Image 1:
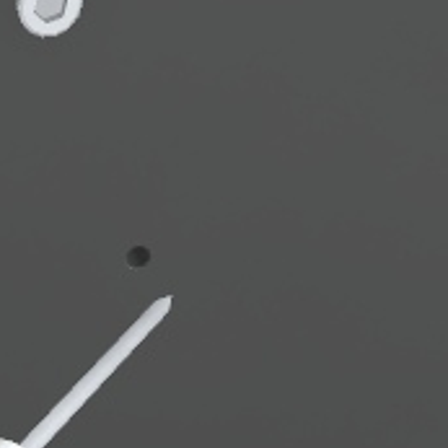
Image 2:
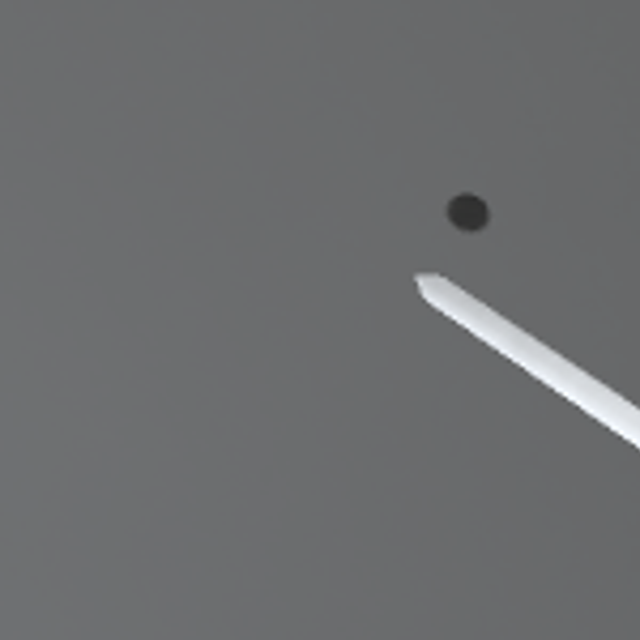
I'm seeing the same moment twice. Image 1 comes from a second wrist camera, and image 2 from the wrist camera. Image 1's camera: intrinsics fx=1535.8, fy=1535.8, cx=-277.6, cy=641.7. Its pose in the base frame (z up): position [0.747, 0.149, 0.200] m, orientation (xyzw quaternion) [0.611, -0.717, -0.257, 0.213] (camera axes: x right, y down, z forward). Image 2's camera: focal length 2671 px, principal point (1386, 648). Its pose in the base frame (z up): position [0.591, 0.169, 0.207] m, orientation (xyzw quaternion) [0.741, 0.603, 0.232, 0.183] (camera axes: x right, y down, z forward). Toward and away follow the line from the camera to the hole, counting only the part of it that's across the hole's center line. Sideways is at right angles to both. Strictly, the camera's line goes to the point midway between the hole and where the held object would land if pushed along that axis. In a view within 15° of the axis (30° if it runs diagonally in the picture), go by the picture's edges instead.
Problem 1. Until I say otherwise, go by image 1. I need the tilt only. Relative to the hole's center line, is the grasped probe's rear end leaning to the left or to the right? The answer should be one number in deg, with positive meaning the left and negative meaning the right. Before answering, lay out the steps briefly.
Tip at (170, 296)
30 mm back along its center line: (56, 419)
If it were straight, that would be at (237, 435)
The difference has a component of 156.9 px to the left
At about 10.45 px/mm, that's 156.9 / 10.45 = 15.0 mm
Its rear end leans asin(15.0 / 30) = 30° that way, so its tip points to the right
Answer: 30

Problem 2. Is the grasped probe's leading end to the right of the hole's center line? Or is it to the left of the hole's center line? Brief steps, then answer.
Tip at (170, 296), hole at (137, 258)
Gap along the axis ≈ 10.0 mm
Pushed straight in, it lands at (152, 258)
Its miss has a component of 12.8 px to the right
Scale that way ≈ 8.95 px/mm
Offset = 12.8 / 8.95 = 1.4 mm
Answer: Right

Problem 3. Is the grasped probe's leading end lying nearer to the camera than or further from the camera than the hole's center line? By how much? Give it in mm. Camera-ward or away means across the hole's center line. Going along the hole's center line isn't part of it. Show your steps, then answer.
Image 1: tip at (170, 296), hole at (137, 258)
Image 2: tip at (418, 277), hole at (468, 213)
Let g be the gap along the axis, d the offset away from image 1's camera, and s the offset to the right in image 1
s ≈ 1.4 mm
In image 1 it looks 5.6 mm out along the axis: 0.48 g + 0.88 d - 0.01 s = 5.6
In image 2 it looks 5.2 mm out along the axis: 0.45 g - 0.44 d + 0.78 s = 5.2
Solving: g = 10.0 mm, d = 0.9 mm
Answer: 0.9 mm further
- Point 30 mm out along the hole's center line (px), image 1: (196, 384)
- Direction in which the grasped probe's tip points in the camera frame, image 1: [0.57, -0.55, 0.61]
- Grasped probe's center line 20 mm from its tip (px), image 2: (555, 370)
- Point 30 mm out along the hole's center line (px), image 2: (388, 421)
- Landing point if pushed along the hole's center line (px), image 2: (443, 214)

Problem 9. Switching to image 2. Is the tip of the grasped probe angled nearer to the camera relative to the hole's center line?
No

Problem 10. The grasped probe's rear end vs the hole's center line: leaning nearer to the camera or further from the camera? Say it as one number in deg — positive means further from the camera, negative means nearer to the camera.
-21
